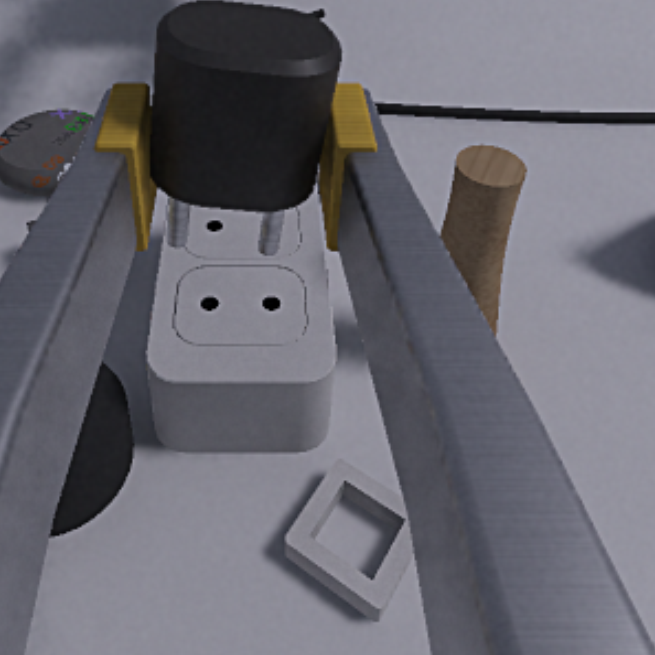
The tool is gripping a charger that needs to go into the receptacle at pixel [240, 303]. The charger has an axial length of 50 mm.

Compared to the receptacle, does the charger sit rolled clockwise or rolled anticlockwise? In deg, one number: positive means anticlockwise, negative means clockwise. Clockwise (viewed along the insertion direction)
0.0
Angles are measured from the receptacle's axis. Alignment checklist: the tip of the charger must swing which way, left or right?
right
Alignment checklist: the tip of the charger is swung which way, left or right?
left
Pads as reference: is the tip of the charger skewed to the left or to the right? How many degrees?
6.9 degrees left
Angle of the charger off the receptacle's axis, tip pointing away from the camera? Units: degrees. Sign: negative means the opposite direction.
-1.2
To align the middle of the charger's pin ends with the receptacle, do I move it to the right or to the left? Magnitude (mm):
4 mm right
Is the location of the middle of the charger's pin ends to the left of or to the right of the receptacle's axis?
Left
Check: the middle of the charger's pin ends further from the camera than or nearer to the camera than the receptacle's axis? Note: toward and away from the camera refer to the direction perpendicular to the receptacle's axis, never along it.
Nearer
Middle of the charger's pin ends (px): (222, 246)
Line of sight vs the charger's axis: 47.7 degrees
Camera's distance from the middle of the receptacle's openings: 22.9 cm
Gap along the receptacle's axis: 65 mm
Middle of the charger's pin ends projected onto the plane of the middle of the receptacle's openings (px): (228, 429)
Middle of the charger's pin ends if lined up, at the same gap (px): (238, 129)
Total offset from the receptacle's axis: 43 mm
